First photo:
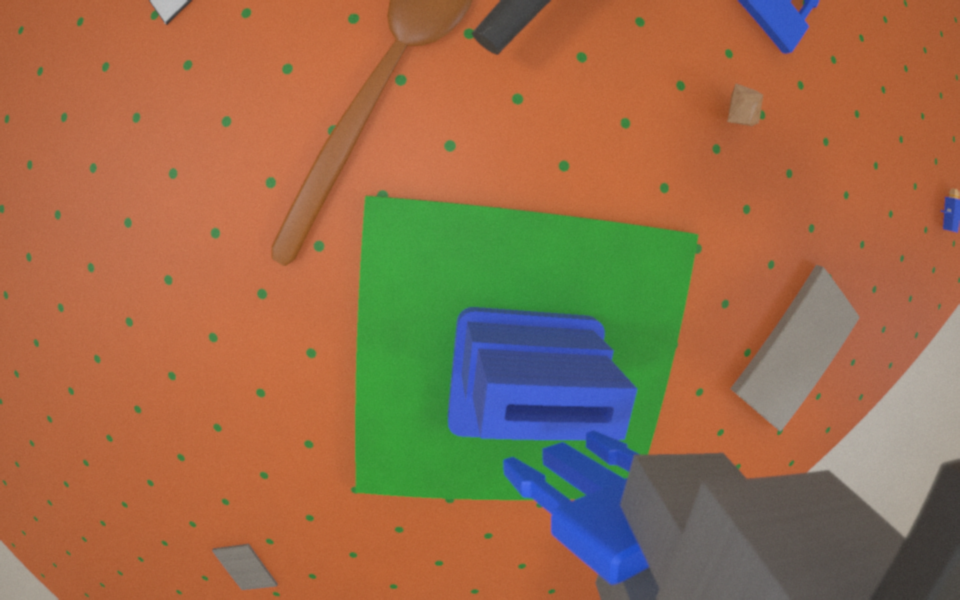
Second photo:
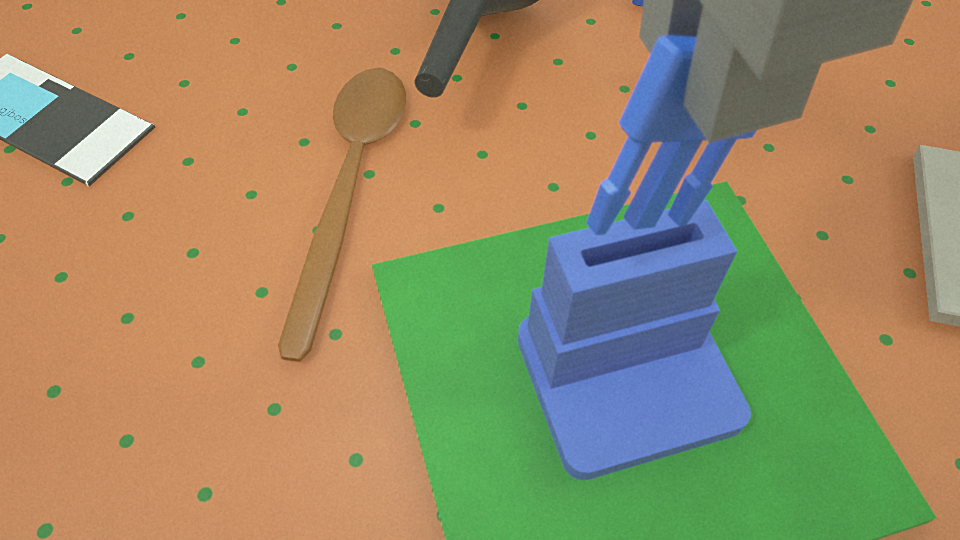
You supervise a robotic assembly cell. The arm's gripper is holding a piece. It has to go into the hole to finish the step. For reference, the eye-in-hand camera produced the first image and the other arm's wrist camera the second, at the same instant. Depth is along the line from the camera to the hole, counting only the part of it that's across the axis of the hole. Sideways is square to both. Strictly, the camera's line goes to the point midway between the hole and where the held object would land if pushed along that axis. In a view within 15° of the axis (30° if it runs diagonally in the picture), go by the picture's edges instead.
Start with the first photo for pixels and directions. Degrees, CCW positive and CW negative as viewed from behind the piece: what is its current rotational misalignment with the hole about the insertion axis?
8°

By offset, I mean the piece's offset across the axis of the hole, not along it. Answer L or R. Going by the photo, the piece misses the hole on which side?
L

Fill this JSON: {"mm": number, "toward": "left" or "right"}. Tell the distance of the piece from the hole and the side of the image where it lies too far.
{"mm": 6.7, "toward": "left"}

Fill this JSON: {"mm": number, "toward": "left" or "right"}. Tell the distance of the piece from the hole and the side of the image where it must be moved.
{"mm": 6.7, "toward": "right"}

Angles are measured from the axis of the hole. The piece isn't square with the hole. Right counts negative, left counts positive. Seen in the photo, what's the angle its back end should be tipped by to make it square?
21°

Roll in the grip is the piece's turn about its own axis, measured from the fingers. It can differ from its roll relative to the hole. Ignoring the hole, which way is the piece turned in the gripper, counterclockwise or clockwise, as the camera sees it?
It's turned counterclockwise in the gripper.

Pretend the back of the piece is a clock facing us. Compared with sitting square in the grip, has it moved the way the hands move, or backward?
It has moved backward, 7°.
